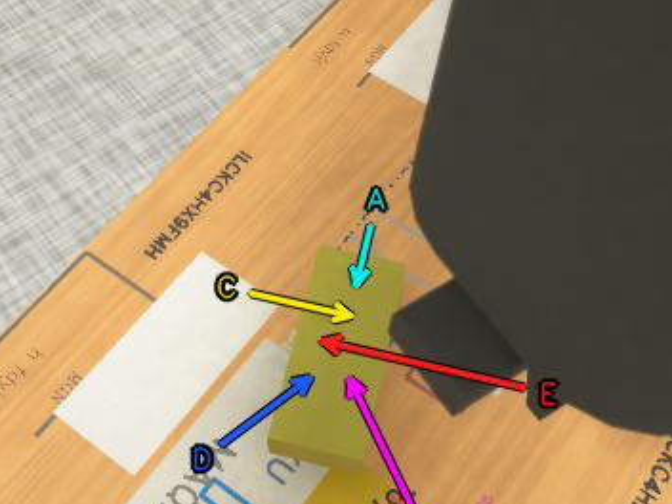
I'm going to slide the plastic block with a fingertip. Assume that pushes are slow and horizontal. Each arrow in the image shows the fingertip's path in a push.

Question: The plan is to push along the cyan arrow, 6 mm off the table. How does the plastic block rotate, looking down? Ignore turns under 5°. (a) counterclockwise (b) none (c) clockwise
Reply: b
